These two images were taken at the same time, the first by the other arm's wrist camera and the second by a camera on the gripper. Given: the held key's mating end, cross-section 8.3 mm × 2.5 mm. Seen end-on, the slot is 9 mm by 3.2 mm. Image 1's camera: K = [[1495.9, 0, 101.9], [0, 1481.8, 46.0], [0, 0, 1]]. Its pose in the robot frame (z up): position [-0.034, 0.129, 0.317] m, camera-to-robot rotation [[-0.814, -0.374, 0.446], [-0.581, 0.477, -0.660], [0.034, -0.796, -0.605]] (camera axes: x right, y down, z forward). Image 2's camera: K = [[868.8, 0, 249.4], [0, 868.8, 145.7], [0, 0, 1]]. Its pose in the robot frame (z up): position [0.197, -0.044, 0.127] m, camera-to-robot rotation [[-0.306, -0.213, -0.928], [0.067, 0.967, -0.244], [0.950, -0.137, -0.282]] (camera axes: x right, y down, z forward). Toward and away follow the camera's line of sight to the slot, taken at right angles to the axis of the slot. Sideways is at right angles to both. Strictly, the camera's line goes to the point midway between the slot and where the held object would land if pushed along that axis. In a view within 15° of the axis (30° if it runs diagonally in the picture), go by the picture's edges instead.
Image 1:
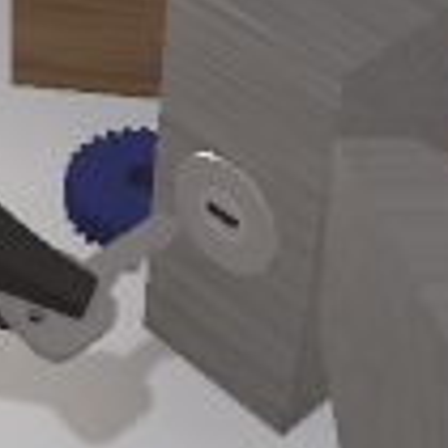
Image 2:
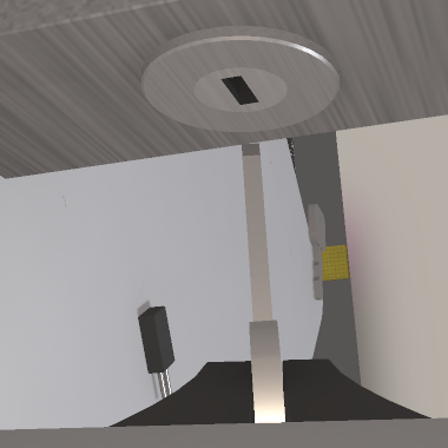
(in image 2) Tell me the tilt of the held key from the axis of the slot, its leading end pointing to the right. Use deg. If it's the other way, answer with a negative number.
-3
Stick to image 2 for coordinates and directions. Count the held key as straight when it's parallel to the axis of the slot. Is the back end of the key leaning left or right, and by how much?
Right, 3°
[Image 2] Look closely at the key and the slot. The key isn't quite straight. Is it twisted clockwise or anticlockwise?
clockwise
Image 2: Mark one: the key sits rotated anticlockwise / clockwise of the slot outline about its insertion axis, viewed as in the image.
clockwise
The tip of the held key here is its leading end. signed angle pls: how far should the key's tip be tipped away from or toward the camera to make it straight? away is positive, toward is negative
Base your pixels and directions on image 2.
+2°
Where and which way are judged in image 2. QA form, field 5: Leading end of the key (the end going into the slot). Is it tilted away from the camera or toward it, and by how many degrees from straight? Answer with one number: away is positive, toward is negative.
-2°
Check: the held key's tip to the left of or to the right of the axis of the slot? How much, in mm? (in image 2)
right, 1 mm
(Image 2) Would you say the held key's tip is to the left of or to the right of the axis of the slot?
right
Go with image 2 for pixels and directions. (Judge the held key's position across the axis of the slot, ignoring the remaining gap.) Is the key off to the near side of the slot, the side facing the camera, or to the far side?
near
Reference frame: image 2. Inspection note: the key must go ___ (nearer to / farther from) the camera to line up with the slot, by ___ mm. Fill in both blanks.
Farther from, 4 mm
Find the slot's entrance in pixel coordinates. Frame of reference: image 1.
(222, 215)
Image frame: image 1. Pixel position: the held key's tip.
(177, 223)
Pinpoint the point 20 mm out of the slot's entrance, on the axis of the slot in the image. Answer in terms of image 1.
(158, 258)
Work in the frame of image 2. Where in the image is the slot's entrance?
(240, 90)
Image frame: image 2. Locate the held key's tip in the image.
(250, 147)
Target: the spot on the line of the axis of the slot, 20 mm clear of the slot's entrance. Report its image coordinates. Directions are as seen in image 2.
(240, 213)
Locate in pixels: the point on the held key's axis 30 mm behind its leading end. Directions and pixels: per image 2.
(265, 358)
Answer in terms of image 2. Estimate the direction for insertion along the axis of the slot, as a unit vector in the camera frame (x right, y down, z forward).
[-0.01, -0.91, 0.42]
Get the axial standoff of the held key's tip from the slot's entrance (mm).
11 mm
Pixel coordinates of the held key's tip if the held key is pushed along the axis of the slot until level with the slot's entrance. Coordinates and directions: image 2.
(249, 78)
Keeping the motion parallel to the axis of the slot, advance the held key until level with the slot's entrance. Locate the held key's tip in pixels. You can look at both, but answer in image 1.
(213, 199)
